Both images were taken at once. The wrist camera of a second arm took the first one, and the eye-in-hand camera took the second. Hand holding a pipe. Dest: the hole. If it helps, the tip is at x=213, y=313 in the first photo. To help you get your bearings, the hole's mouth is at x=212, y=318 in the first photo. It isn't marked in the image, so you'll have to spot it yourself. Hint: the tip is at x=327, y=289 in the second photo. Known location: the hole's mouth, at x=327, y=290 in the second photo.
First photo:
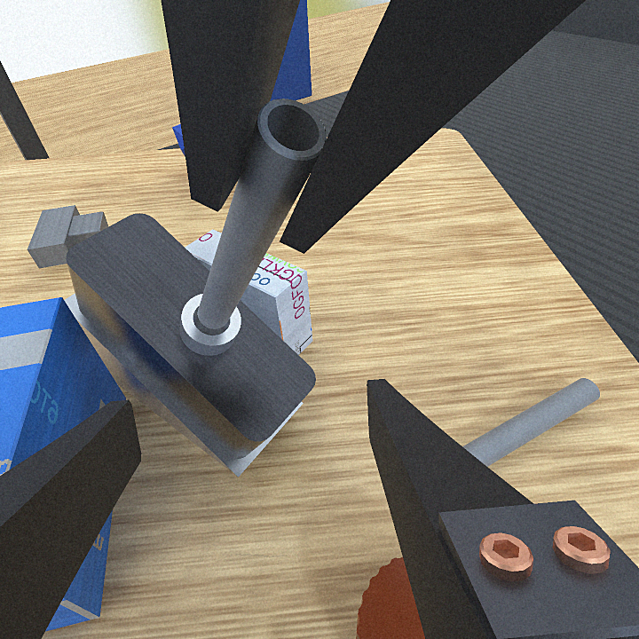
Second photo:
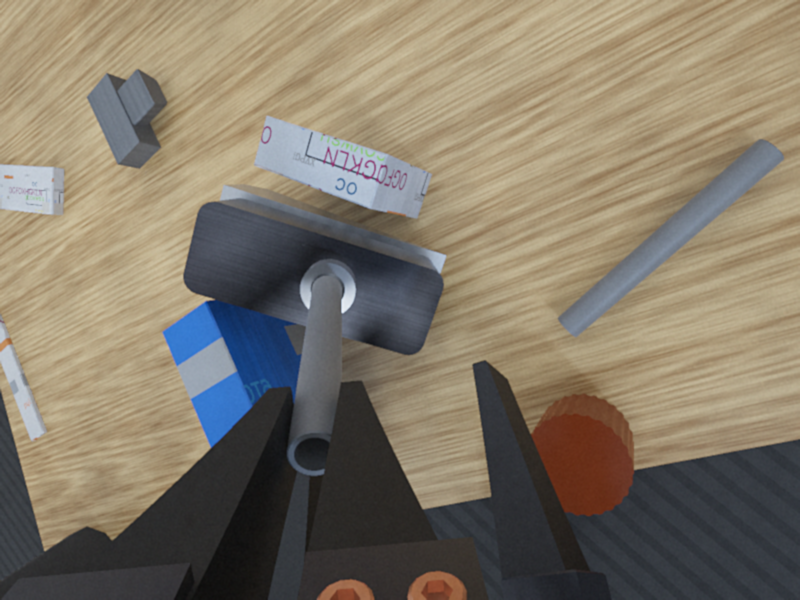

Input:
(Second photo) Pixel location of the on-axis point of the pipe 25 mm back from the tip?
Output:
x=324, y=318
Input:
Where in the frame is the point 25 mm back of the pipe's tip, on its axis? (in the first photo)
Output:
x=225, y=286
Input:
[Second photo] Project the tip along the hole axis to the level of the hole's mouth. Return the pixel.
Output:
x=327, y=288
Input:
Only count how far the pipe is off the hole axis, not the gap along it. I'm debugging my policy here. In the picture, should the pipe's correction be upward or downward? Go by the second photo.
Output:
Downward
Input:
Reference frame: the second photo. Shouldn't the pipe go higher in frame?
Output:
No
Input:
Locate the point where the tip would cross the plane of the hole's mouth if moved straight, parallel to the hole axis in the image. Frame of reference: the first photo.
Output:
x=212, y=317
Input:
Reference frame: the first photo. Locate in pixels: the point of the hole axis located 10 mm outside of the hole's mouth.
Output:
x=216, y=304
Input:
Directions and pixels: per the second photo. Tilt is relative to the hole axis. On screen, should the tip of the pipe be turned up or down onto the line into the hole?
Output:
down
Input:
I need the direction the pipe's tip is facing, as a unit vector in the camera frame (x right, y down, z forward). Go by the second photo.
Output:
[-0.11, -0.37, 0.92]
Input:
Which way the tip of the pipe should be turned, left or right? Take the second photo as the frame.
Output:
It should be turned to the right.
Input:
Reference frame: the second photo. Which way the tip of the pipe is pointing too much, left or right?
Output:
It points too much to the left.
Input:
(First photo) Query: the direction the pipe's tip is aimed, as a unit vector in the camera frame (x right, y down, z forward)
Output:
[-0.35, 0.29, 0.89]
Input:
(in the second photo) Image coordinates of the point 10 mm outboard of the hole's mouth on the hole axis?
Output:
x=325, y=296
